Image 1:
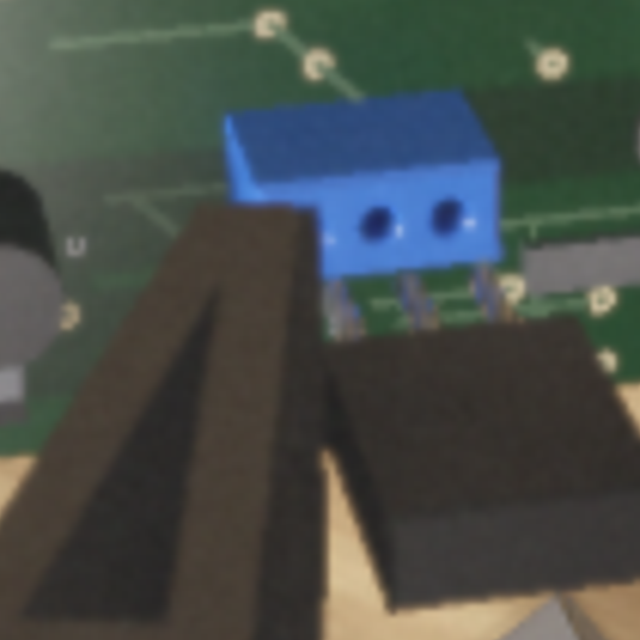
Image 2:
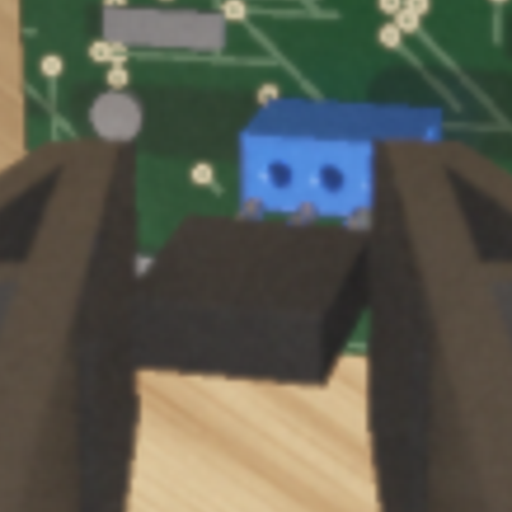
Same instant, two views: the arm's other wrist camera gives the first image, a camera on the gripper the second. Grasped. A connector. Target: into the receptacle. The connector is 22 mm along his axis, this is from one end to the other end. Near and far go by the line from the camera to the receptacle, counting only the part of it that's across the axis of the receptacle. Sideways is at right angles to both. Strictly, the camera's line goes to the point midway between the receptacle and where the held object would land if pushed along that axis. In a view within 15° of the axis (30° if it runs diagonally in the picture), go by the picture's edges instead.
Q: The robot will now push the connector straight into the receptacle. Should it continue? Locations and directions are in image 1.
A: Yes. It's lined up and straight, so guide it straight in.
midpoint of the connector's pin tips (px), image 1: (408, 285)
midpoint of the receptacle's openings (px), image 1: (380, 226)
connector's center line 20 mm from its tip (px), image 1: (520, 527)
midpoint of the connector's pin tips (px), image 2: (308, 210)
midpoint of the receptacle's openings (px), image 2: (328, 179)
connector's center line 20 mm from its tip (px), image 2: (229, 333)
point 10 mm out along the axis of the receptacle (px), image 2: (294, 232)
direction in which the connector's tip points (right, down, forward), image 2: [0.24, -0.31, 0.92]
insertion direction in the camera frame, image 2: [0.24, -0.31, 0.92]
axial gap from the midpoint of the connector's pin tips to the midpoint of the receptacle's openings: 0.0061 m
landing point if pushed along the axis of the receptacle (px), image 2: (328, 179)
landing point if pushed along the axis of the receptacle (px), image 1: (380, 225)
